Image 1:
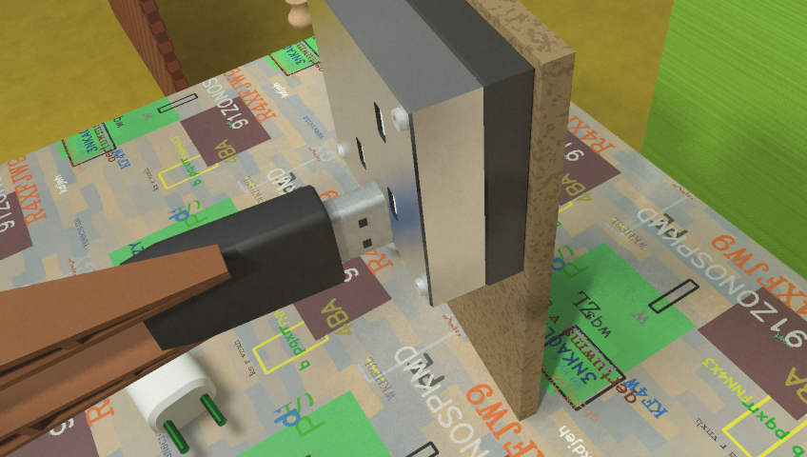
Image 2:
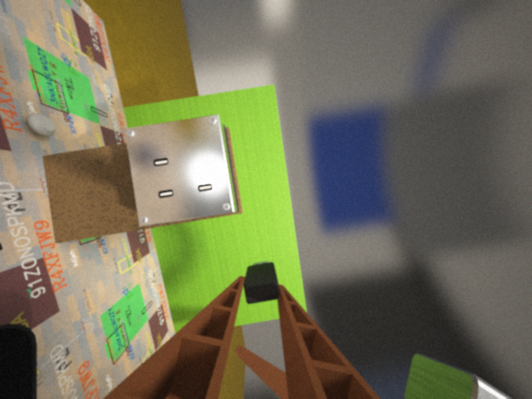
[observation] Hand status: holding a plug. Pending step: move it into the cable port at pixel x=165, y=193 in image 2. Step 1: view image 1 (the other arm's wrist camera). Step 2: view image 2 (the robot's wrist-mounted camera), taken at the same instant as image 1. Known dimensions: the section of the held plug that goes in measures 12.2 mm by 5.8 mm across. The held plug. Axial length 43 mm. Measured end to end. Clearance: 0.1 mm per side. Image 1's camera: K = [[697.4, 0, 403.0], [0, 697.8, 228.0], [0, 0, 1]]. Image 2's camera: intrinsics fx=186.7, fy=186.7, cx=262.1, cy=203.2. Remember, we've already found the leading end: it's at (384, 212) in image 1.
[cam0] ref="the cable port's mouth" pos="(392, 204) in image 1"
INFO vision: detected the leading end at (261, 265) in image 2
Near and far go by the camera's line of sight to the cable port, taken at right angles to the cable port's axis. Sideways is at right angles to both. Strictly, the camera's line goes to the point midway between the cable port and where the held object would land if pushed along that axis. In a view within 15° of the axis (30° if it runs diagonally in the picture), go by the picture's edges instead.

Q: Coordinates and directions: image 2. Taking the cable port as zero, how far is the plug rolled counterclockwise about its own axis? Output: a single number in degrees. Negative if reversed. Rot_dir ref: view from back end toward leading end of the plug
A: 0
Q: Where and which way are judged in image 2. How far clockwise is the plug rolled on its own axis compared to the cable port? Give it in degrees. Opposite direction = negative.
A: 0
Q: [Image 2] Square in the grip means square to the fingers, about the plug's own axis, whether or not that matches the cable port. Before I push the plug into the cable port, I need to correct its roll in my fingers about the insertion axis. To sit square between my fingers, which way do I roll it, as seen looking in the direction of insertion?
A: Clockwise
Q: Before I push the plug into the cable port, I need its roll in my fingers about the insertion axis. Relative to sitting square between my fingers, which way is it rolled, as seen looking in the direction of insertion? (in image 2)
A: Counterclockwise
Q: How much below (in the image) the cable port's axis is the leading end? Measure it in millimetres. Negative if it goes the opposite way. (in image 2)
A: 80
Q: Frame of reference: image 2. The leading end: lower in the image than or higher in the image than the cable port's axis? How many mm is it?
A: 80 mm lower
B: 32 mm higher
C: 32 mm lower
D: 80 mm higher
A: A
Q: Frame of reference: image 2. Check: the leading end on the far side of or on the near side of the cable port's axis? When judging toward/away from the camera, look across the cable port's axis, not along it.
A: near side
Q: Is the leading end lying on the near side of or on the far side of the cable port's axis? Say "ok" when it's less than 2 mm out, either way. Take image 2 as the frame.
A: near side
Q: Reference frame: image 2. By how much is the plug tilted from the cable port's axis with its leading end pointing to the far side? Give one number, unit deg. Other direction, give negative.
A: 0
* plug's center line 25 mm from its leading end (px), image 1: (248, 266)
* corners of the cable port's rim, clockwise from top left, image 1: (386, 184), (394, 196), (398, 223), (390, 211)
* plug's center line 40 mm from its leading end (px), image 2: (261, 290)
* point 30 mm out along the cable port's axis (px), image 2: (143, 190)
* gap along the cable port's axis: 22 mm
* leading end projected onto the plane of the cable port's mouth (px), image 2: (261, 257)
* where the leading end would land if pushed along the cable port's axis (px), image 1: (494, 169)
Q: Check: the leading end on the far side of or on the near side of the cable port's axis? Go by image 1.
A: near side
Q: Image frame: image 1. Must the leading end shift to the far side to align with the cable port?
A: yes
